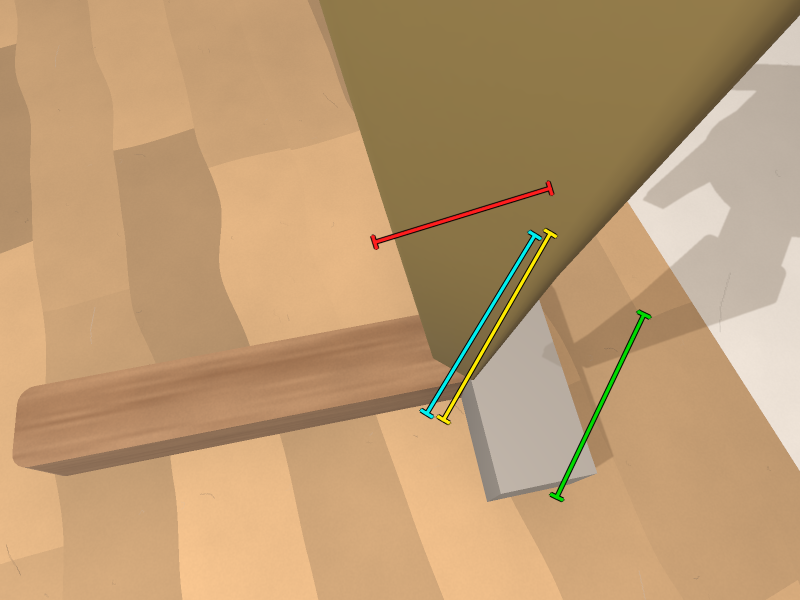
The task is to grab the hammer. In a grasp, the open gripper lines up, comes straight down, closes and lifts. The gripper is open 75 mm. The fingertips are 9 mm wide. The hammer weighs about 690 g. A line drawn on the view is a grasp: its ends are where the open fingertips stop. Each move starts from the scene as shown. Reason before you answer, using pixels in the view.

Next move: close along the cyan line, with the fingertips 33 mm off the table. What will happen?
Open fingertips: (426, 413) and (534, 235)
Way in: clear.
Between the pads: nothing. They close 3 mm short of it.
Answer: The fingers miss it, and close on air.

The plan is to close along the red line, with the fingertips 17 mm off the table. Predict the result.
Open fingertips: (374, 242) and (549, 188)
Way in: clear.
The fingers overlap it by 13 mm from their tips.
Width at the pads: 9 mm
Once gripped, the pads press on it about 15° from head-on.
Weight: about 690 g
Center of mass: (480, 356), 58 mm horizontally from the middle of where it's gripped
That's more twist than the pads can resist.
Answer: It swings in the fingers, since they grip too far from its center of mass.
